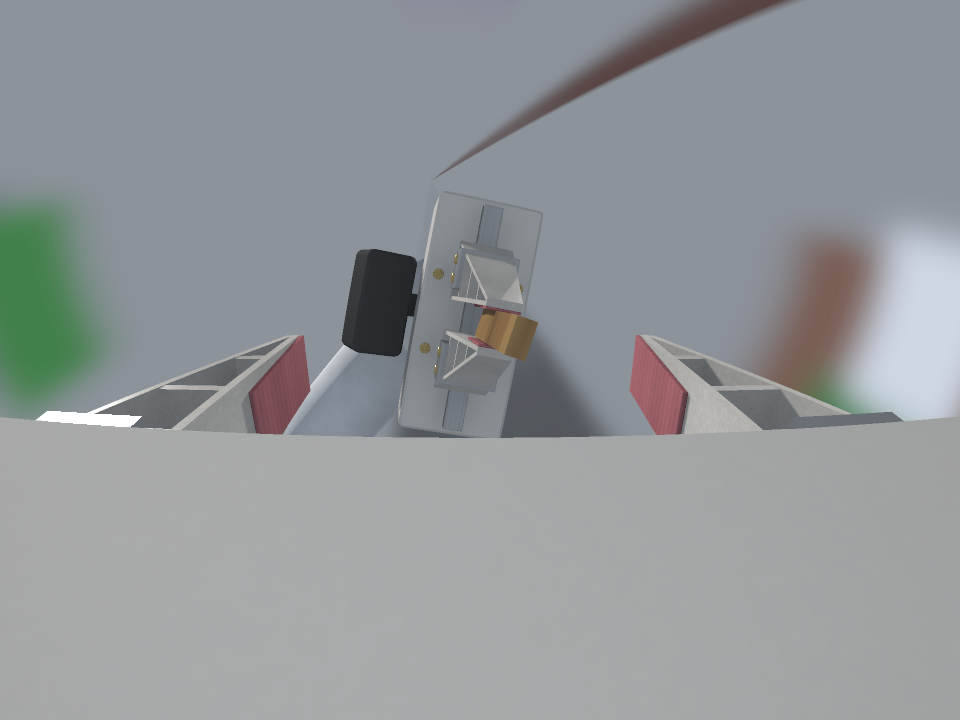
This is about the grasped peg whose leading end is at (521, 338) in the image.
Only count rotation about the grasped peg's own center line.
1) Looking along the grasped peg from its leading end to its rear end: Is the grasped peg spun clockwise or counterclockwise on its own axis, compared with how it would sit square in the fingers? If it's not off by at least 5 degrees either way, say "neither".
Clockwise
